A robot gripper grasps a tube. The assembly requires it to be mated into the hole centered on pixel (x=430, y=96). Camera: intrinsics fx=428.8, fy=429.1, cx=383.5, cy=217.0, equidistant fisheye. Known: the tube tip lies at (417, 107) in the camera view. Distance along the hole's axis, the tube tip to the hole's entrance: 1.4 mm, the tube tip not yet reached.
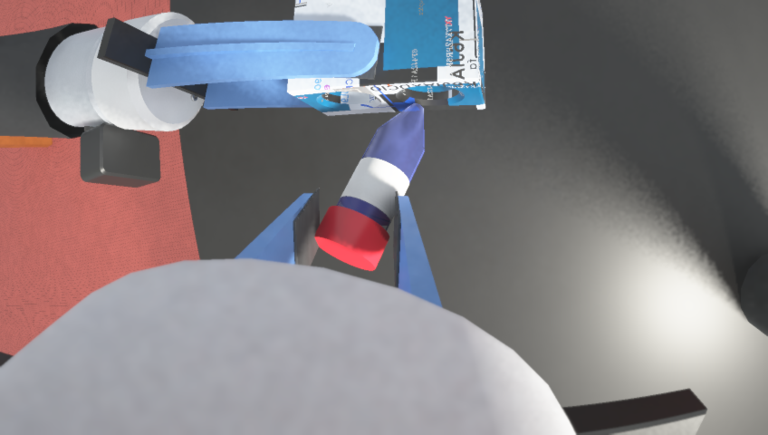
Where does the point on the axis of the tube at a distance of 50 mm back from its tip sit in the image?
(365, 209)
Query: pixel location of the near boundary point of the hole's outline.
(430, 87)
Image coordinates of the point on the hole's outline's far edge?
(429, 104)
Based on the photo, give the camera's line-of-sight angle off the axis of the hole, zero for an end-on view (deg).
73°
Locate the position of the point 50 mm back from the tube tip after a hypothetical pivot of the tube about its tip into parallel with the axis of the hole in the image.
(415, 228)
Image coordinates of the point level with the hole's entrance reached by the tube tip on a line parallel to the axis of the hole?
(418, 104)
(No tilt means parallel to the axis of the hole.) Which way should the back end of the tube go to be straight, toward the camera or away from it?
Away from the camera, by 21°.
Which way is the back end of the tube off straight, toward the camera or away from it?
Toward the camera, by 21°.
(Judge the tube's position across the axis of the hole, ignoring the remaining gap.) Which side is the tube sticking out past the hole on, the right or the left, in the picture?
left
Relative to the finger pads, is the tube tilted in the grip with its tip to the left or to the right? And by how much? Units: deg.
Right, 23°
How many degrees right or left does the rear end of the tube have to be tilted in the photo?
21° right.
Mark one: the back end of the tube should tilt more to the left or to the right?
right
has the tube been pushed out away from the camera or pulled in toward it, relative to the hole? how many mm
pushed out away from the camera, 11.1 mm
